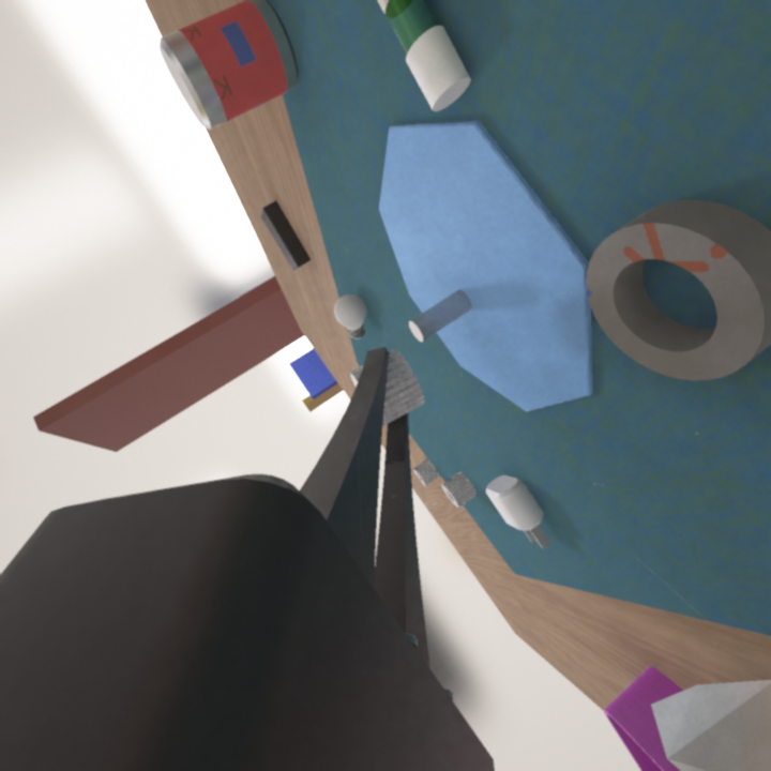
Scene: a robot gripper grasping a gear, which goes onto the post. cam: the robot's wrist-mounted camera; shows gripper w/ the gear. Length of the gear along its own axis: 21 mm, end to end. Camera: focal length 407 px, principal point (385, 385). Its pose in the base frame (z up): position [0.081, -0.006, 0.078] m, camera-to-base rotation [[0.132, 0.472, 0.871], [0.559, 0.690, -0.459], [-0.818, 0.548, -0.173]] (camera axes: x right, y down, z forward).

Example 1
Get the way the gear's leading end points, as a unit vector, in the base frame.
[0.02, 0.10, -0.99]
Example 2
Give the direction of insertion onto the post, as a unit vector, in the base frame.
[0.00, 0.00, -1.00]
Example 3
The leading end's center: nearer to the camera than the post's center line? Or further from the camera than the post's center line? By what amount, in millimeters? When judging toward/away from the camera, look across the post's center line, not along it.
4.9 mm further
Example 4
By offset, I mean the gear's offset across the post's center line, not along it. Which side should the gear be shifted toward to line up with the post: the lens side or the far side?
the lens side
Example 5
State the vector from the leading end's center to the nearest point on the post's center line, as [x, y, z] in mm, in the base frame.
[-11.0, -9.6, 0.0]
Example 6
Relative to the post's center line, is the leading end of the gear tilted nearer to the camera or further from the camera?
nearer
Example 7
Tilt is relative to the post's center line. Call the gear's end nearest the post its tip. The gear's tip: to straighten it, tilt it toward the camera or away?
Away, by 2°.
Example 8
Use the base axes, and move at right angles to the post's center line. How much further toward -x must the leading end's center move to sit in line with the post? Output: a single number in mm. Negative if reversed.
11.0
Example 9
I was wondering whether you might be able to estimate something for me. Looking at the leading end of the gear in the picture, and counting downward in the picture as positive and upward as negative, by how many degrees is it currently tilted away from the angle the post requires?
+6°
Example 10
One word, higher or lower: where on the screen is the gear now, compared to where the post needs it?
lower
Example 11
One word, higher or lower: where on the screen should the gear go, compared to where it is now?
higher
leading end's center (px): (408, 376)
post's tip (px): (415, 331)
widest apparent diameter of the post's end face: 24 px
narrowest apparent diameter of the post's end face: 7 px
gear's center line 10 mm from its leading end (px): (387, 388)
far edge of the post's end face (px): (413, 333)
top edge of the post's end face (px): (409, 321)
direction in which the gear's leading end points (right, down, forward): [0.87, -0.47, 0.15]
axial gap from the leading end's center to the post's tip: 11.9 mm
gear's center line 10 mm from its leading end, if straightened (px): (388, 390)
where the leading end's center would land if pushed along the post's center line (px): (431, 361)
